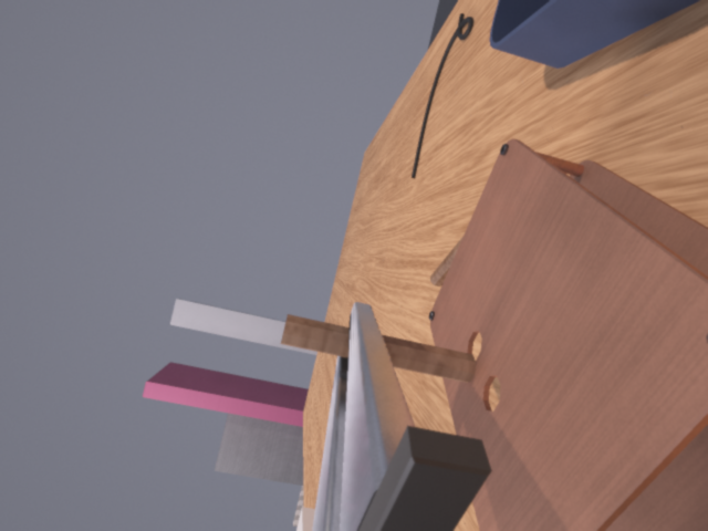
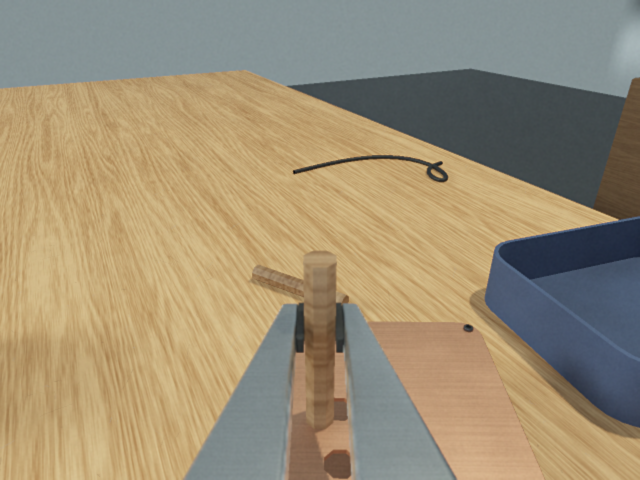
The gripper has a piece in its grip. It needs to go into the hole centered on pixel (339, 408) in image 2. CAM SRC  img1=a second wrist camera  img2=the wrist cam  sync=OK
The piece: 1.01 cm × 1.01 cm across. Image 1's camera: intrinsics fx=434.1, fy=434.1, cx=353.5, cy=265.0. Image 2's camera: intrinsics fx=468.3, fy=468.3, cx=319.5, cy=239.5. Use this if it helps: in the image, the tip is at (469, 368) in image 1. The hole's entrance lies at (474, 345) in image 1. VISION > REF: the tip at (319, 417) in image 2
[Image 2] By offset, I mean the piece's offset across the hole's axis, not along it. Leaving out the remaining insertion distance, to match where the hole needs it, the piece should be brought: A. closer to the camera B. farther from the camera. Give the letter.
B
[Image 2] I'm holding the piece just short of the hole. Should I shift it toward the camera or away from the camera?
I should shift it away from the camera.
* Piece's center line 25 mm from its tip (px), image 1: (404, 354)
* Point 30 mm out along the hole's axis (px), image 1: (397, 328)
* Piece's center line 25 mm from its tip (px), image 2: (319, 367)
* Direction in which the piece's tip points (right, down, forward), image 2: [0.00, 0.88, 0.47]
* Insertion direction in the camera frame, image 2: [0.00, 0.88, 0.47]
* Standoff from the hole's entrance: 0.1 mm
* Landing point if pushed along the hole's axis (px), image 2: (319, 418)
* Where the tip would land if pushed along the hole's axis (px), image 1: (469, 368)
